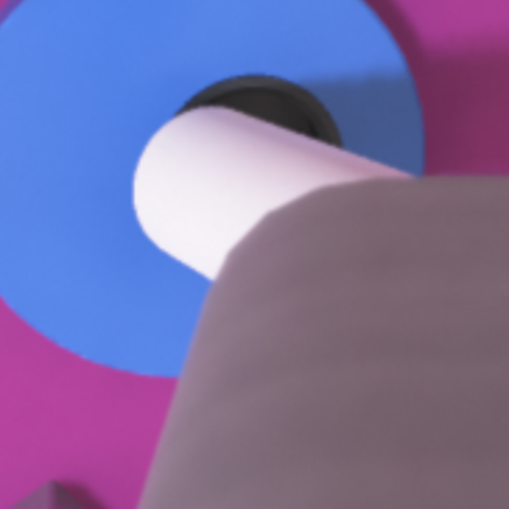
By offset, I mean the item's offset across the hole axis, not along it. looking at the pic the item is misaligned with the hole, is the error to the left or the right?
to the left
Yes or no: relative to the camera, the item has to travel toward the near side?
No
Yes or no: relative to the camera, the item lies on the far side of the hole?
No
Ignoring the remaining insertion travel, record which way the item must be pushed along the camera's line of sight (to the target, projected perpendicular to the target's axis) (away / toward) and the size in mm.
Away, 6.0 mm
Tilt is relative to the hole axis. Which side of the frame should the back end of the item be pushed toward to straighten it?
Left
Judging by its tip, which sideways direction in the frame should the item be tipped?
Right
